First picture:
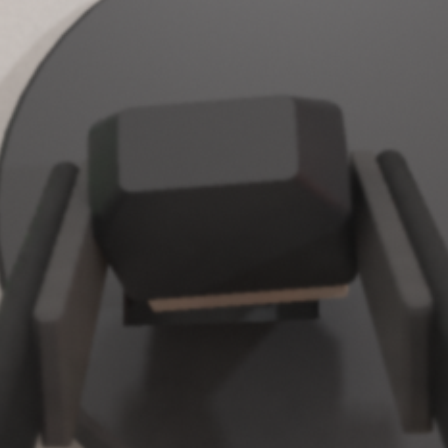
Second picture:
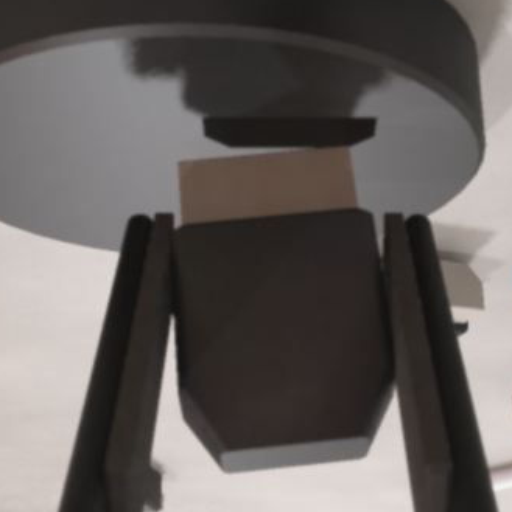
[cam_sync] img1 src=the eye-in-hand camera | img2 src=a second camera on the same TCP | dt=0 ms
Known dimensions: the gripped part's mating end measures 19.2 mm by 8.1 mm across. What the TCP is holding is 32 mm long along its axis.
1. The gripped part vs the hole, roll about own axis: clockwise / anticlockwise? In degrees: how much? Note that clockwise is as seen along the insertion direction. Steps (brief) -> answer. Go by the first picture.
Across its tip, its midline runs from (153, 273) to (344, 258)
Matched to the hole, that would run from (153, 273) to (344, 258)
So it's rolled about 0°
So: 0 degrees
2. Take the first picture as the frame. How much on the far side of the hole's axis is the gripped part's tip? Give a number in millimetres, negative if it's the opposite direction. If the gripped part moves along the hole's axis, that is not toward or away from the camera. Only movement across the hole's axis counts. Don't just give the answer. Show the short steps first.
The first picture: tip at (248, 266), hole at (220, 282)
The second picture: tip at (263, 169), hole at (289, 133)
Let g be the gap along the axis, d the offset away from the first picture's camera, and s the offset to the right in the first picture
s ≈ 2.9 mm
In the first picture it looks 1.5 mm out along the axis: 0.39 g + 0.92 d - 0.02 s = 1.5
In the second picture it looks 4.1 mm out along the axis: 0.91 g + 0.41 d = 4.1
Solving: g = 4.6 mm, d = -0.3 mm
So: -0.3
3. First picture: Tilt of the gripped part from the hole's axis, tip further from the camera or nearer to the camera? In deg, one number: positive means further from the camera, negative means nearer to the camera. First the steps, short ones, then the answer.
Tip at (248, 266)
30 mm back along its center line: (210, 151)
If it were straight, that would be at (246, 121)
The difference has a component of 27.3 px nearer to the camera
At about 10.59 px/mm, that's 27.3 / 10.59 = 2.6 mm
Its rear end leans asin(2.6 / 30) = 5° that way, so its tip points further from the camera
So: 5
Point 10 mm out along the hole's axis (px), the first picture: (218, 242)
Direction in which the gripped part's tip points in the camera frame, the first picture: [0.10, 0.40, 0.91]
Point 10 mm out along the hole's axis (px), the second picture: (289, 215)
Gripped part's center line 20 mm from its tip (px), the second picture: (282, 339)
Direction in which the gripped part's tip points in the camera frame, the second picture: [-0.10, -0.79, 0.60]
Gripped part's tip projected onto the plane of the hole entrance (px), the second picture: (264, 132)
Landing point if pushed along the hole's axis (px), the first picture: (248, 284)
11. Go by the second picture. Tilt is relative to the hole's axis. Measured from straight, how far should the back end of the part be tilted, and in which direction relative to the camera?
5°, away from the camera
